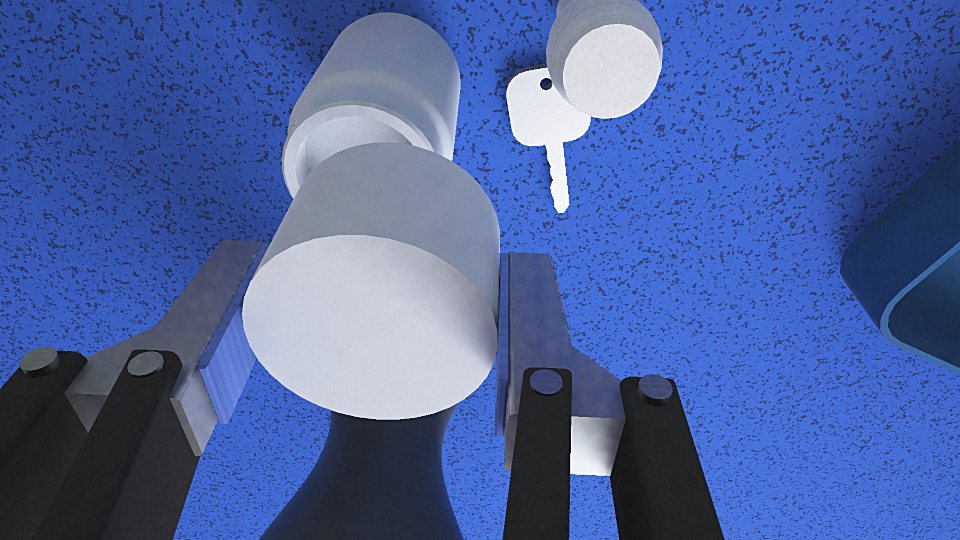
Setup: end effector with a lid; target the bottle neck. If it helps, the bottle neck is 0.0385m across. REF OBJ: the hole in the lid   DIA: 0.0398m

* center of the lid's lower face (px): (396, 236)
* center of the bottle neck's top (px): (361, 177)
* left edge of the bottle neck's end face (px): (284, 154)
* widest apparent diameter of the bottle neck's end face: 156 px
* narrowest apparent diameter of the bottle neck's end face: 130 px
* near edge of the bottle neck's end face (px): (378, 109)
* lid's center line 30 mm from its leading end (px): (371, 338)
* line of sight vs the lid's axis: 36°
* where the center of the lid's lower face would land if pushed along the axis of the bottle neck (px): (410, 172)
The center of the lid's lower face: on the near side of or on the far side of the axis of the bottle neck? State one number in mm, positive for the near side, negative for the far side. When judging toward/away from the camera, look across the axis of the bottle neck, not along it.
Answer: 5.2
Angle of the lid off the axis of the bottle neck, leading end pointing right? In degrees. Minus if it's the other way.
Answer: 1
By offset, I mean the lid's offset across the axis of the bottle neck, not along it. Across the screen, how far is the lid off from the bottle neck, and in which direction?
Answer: 10.9 mm to the right
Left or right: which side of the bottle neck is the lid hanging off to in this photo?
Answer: right
